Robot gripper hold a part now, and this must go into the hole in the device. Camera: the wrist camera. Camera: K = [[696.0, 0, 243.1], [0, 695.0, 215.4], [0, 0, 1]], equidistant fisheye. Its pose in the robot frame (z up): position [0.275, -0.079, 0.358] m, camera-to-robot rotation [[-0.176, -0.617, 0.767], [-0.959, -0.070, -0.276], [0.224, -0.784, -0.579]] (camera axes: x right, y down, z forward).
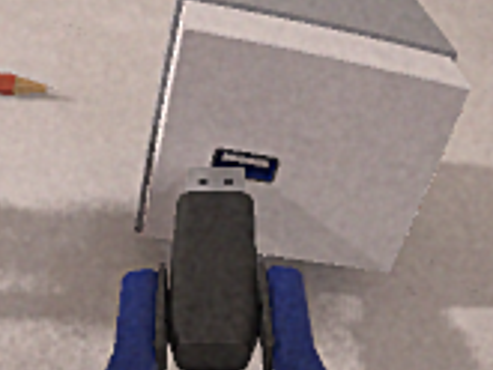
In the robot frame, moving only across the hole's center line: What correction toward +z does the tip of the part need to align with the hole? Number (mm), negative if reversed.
+3.3
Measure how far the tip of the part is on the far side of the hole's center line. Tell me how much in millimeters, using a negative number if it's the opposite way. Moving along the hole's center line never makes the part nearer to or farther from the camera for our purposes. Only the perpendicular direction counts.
+1.9
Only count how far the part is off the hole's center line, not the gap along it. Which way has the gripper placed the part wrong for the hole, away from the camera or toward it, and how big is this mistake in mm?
Away from the camera, 1.9 mm.
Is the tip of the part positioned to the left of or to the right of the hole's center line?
Left
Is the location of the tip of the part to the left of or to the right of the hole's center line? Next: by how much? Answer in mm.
Left, 6.1 mm
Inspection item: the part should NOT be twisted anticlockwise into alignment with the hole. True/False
True
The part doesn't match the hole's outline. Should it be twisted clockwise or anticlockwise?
clockwise
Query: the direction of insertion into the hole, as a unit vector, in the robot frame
[0.99, -0.14, 0.00]
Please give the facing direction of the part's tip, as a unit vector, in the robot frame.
[0.99, -0.16, 0.00]
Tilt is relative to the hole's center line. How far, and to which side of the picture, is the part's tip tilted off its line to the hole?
2° to the right
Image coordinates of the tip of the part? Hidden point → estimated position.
(216, 175)
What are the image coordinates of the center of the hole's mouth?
(244, 165)
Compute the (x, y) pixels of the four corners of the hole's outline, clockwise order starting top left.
(217, 150), (276, 160), (270, 180), (212, 171)
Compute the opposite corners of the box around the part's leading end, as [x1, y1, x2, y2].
[187, 167, 244, 184]
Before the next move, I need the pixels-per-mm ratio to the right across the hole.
4.7
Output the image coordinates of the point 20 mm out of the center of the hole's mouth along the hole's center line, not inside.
(249, 223)
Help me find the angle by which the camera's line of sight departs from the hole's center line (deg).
33°
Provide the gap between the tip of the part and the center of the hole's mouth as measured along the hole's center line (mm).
0.5 mm
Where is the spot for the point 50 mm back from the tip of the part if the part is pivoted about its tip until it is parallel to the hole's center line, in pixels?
(220, 353)
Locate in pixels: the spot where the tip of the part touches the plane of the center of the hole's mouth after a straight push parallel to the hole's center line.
(216, 174)
